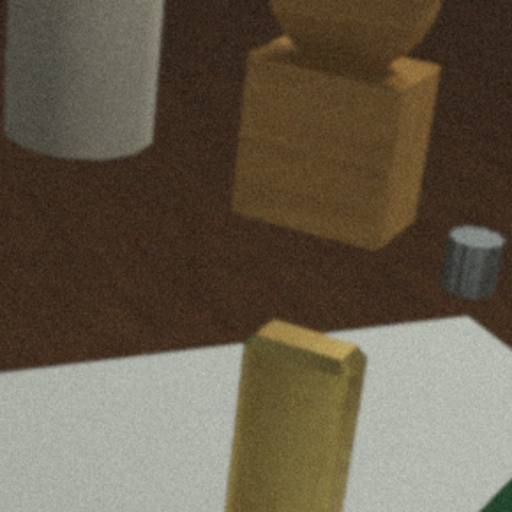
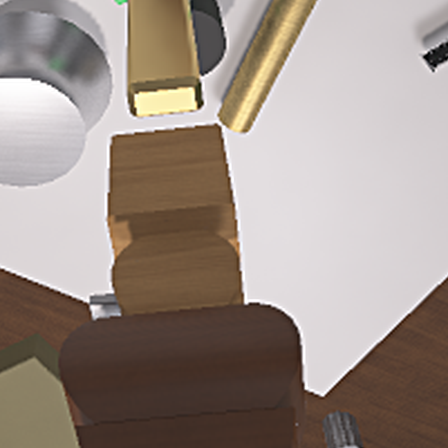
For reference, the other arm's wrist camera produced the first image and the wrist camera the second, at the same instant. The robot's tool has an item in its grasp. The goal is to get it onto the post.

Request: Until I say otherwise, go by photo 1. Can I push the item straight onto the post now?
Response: Yes. It's lined up and straight, so slide it straight on.
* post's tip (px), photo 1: (307, 339)
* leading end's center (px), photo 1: (323, 216)
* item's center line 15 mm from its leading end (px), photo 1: (336, 119)
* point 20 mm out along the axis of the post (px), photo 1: (323, 220)
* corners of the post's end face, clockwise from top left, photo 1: (256, 333), (274, 319), (358, 344), (341, 359)
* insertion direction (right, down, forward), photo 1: [-0.09, 0.84, 0.53]
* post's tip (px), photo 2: (165, 101)
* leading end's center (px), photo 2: (169, 157)
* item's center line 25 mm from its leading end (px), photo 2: (175, 246)
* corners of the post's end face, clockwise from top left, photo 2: (133, 94), (193, 87), (196, 109), (137, 116)
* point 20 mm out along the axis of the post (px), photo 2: (168, 155)
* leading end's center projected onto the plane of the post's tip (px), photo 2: (165, 101)
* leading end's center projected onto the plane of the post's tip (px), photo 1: (306, 339)
